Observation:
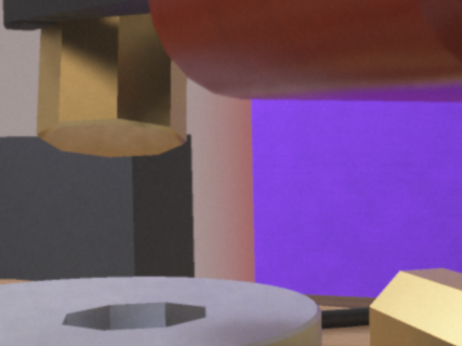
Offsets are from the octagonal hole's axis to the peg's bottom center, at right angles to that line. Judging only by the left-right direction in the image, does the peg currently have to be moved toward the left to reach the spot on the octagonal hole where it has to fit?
No
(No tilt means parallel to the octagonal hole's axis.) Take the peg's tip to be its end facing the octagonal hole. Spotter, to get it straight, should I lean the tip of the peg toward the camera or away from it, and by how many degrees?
Away from the camera, 14.4°
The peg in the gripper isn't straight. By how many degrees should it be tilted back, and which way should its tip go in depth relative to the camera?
14.4°, tip away from the camera
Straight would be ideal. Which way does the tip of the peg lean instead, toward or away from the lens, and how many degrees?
Toward the lens, 14.4°
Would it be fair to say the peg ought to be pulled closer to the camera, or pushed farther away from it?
pulled
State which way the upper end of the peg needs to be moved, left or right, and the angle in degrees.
Left, 2.7 degrees
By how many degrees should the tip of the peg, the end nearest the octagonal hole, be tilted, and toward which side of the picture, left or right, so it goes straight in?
2.7° to the right
